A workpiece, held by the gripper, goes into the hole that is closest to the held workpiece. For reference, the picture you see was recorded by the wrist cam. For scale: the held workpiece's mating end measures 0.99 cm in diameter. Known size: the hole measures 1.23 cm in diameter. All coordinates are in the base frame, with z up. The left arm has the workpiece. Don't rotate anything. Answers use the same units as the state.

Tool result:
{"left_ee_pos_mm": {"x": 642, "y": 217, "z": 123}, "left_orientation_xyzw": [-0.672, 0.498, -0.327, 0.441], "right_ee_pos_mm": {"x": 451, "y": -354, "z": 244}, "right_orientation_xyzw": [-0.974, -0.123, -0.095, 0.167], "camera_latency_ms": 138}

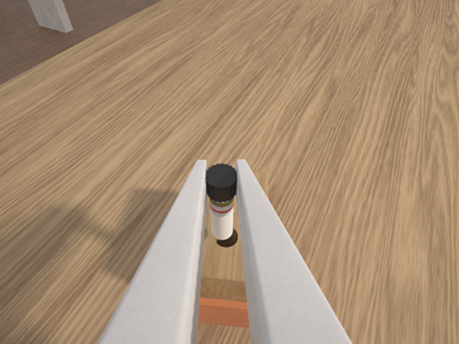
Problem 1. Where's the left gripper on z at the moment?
123
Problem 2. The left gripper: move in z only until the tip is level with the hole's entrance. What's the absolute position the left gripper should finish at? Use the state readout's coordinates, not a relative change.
{"x": 642, "y": 217, "z": 112}
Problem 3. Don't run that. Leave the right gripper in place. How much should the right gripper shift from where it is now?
{"x": 0, "y": 0, "z": 0}
